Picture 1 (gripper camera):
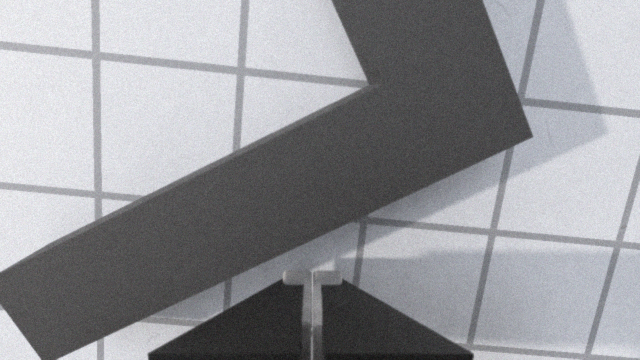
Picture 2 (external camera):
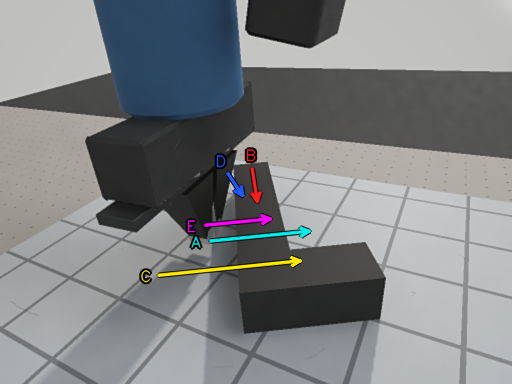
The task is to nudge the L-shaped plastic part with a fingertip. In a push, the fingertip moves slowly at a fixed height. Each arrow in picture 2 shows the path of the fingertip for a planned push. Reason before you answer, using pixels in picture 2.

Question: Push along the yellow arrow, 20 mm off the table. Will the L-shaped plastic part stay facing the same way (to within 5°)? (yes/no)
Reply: Center of mass: [272, 237]
Path: [159, 275] to [299, 260]
Looking along the push, its line passes 32 mm right of the center of mass.
Pushing on the right turns it counterclockwise.
Answer: no
